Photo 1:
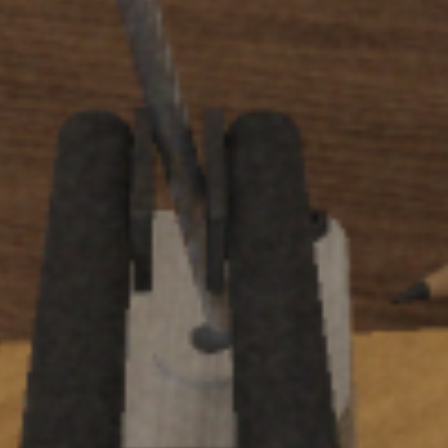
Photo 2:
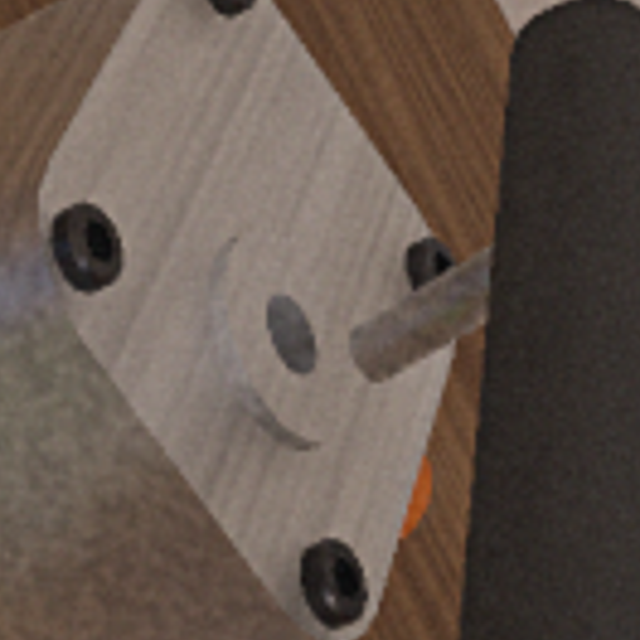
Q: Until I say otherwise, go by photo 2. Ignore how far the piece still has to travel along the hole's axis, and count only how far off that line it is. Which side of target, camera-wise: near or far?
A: Near.
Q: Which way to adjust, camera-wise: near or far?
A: Far.
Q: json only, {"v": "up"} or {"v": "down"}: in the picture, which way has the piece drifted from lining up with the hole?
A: {"v": "down"}
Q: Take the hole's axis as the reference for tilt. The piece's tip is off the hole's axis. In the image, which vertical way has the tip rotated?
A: Down
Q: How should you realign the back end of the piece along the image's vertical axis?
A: Tilt it down
